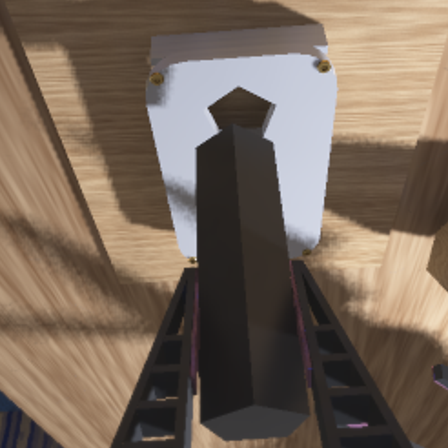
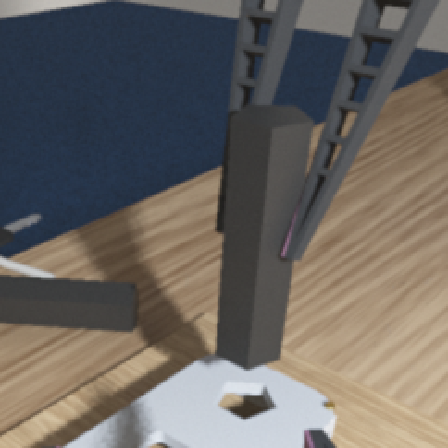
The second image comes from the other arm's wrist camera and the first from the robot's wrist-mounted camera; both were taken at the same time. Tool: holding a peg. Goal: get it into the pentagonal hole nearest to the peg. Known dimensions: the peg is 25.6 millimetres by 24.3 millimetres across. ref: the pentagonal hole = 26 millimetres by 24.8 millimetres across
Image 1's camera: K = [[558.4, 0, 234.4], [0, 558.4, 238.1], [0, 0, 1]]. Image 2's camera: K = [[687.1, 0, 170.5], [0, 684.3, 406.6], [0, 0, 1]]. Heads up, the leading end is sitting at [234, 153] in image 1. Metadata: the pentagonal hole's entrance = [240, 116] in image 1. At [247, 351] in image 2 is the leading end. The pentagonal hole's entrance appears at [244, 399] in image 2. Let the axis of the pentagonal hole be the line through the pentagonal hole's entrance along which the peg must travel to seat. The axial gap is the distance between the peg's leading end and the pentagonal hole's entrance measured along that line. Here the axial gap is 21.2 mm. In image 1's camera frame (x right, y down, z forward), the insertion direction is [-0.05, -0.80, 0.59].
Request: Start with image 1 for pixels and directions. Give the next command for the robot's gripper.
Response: Move the peg 2.8 mm right and 2.8 mm farther from the camera. Then slide it straight in.
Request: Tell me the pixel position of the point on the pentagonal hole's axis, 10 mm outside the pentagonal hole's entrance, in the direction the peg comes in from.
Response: [241, 136]
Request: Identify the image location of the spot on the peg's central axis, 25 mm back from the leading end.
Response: [239, 211]
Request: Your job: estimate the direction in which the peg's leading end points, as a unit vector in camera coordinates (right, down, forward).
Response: [-0.05, -0.80, 0.60]
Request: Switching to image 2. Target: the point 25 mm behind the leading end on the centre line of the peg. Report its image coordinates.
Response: [253, 296]
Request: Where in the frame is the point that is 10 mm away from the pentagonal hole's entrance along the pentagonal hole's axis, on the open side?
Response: [246, 379]
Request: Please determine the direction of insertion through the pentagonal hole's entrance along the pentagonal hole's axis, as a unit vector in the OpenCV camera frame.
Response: [-0.01, 0.78, 0.63]
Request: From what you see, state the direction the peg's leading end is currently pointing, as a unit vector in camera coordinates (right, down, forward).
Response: [-0.02, 0.78, 0.63]
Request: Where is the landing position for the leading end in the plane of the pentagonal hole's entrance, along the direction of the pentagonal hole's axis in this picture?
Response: [243, 393]
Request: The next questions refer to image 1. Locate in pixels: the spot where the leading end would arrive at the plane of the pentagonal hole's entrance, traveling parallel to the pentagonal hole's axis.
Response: [232, 111]
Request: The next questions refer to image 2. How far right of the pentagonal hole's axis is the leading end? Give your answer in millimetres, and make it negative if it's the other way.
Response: -0.8
